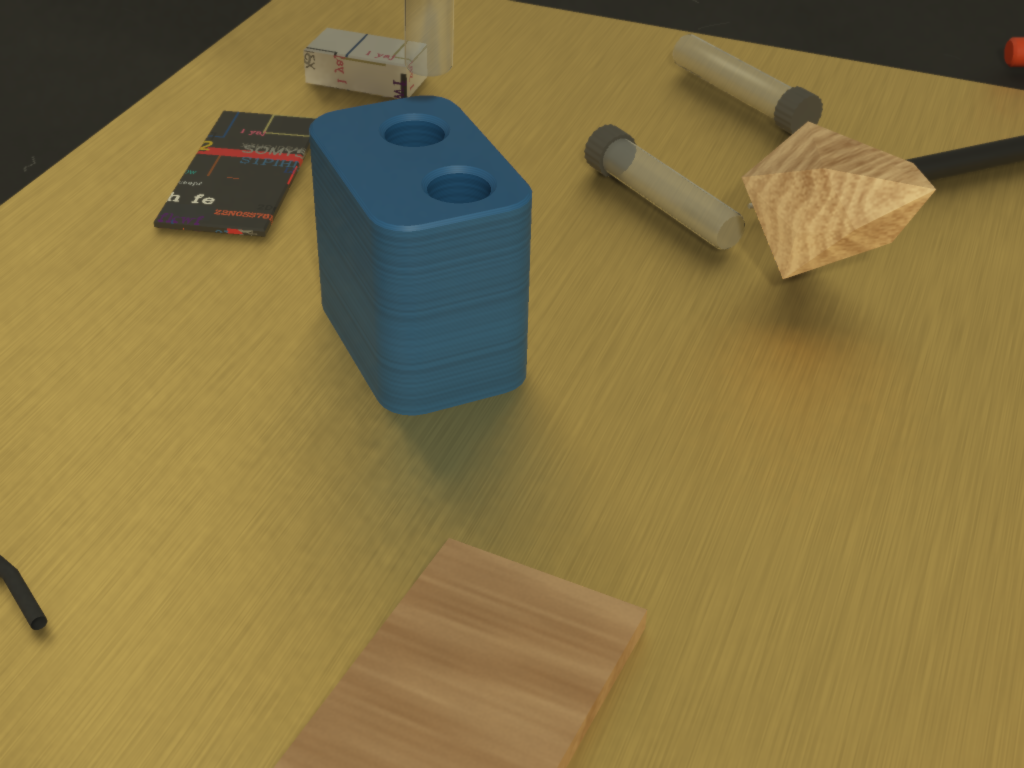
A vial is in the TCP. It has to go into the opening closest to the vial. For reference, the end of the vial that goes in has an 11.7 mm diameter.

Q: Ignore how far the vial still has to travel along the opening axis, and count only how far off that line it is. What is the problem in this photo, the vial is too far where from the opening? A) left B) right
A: B

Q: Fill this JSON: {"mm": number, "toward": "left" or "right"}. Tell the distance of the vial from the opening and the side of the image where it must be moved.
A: {"mm": 4, "toward": "left"}
